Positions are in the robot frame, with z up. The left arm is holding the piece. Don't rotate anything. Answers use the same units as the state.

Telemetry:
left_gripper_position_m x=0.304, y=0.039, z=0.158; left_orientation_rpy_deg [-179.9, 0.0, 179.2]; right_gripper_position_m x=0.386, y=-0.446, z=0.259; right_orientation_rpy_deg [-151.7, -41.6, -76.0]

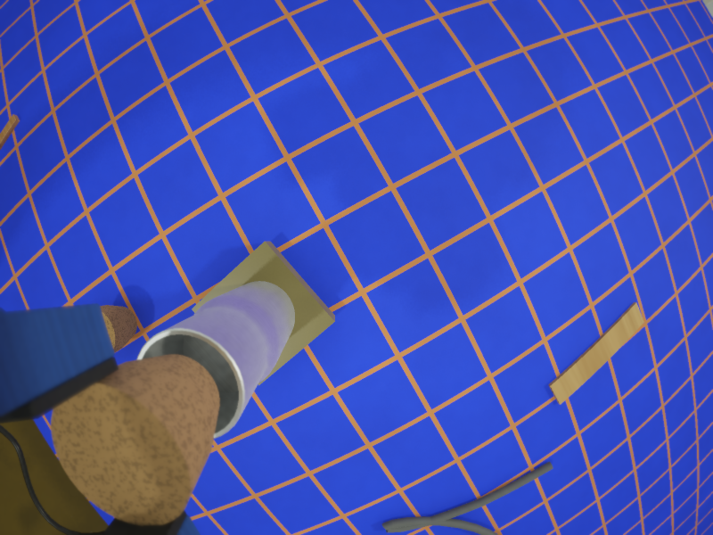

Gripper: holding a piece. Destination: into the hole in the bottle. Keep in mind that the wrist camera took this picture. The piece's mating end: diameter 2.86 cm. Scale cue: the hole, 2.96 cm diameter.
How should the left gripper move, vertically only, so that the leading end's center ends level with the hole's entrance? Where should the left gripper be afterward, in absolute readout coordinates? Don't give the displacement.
x=0.304, y=0.039, z=0.153

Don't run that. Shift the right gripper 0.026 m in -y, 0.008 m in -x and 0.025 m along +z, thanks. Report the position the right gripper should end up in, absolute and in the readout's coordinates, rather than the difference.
x=0.378, y=-0.472, z=0.284
